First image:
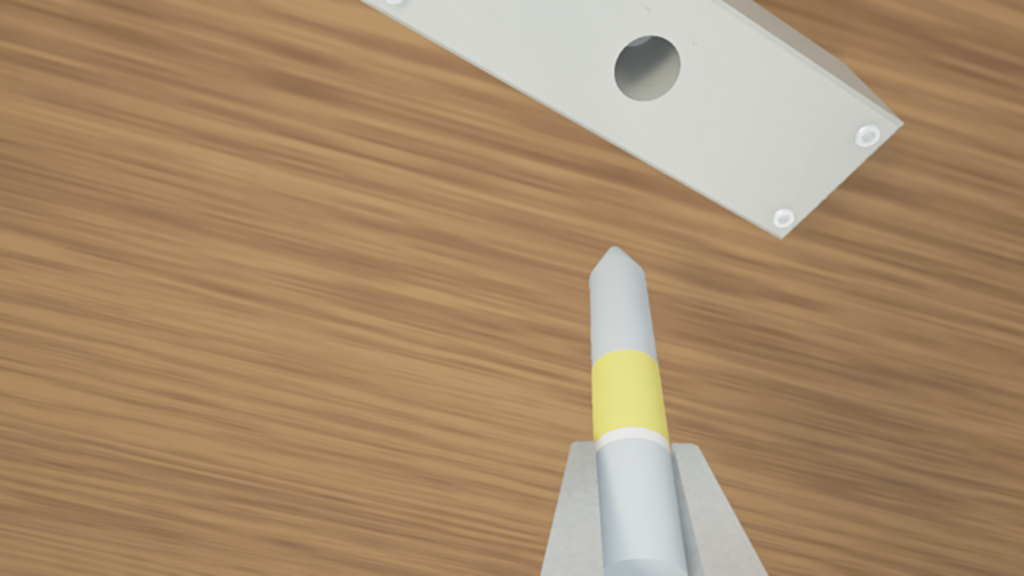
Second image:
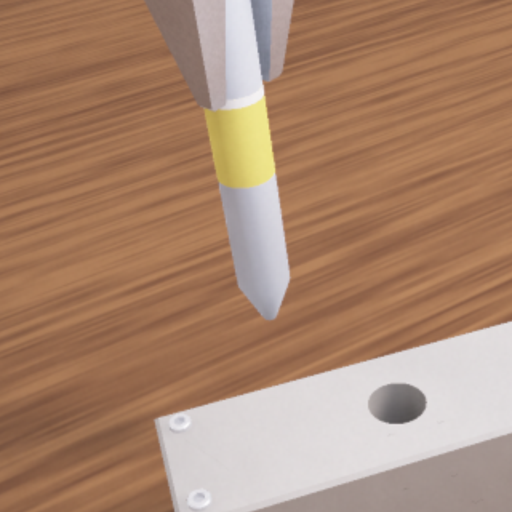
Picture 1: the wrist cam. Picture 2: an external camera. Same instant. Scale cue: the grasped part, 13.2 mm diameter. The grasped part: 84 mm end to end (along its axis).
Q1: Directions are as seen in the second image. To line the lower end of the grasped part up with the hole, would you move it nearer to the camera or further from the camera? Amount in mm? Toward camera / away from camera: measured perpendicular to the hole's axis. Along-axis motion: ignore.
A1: nearer, 35 mm
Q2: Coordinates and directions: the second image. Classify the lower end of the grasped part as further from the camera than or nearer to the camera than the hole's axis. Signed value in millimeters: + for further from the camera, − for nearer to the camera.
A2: +35
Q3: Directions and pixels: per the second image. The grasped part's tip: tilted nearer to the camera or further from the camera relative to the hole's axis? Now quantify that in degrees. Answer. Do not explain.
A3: 0°
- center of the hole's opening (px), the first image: (647, 69)
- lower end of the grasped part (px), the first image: (614, 251)
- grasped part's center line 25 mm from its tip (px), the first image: (620, 317)
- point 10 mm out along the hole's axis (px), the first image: (651, 87)
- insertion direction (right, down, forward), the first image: [0.09, -0.64, 0.76]
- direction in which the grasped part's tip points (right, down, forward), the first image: [0.09, -0.64, 0.76]
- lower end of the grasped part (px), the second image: (270, 316)
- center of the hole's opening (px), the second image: (397, 403)
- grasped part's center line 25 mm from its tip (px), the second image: (256, 235)
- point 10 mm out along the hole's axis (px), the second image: (395, 371)
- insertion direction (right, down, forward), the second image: [0.06, 0.77, 0.64]
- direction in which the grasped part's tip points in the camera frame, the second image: [0.06, 0.77, 0.64]
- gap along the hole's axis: 2 mm
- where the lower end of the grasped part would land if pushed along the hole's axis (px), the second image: (271, 322)
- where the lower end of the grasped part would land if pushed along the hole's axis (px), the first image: (614, 247)
